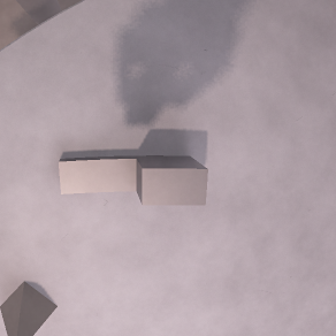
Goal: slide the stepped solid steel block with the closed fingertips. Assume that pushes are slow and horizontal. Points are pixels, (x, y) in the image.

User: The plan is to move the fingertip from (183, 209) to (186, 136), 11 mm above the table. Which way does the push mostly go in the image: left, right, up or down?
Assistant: up

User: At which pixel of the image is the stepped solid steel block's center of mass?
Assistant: (149, 177)

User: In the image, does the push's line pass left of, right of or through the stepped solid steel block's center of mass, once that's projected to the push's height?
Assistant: Right of it

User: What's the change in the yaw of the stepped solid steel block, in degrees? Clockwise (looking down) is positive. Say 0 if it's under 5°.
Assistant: -51
